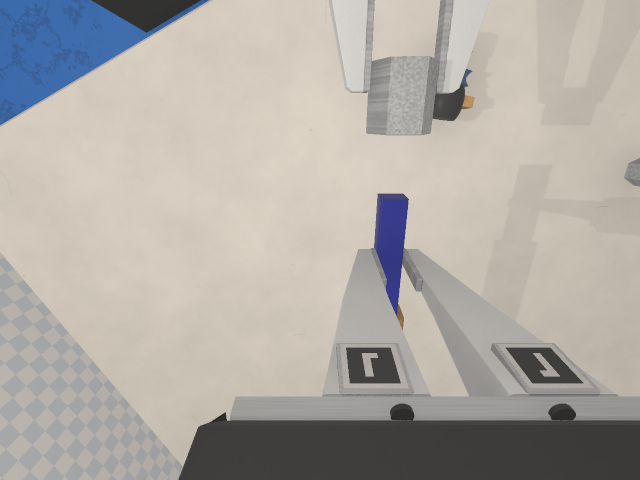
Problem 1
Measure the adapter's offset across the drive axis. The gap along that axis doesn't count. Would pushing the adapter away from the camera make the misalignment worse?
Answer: No
